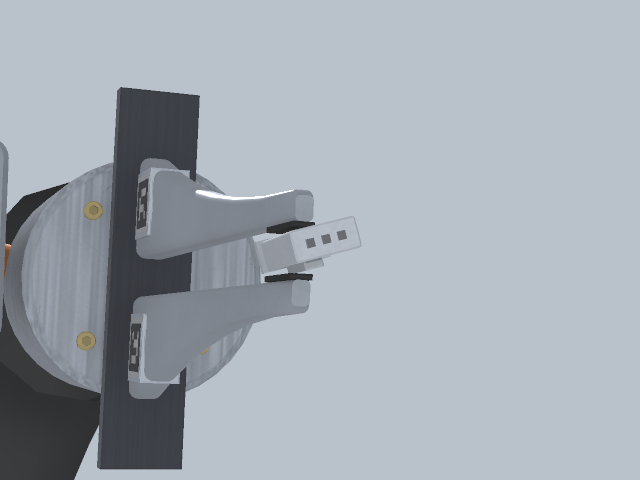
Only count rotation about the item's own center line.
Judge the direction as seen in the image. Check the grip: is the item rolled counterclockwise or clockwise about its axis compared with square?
Counterclockwise
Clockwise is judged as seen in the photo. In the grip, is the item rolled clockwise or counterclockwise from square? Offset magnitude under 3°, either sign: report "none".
Counterclockwise
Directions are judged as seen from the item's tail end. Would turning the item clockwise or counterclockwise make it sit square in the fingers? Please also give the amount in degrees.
Counterclockwise, 17°
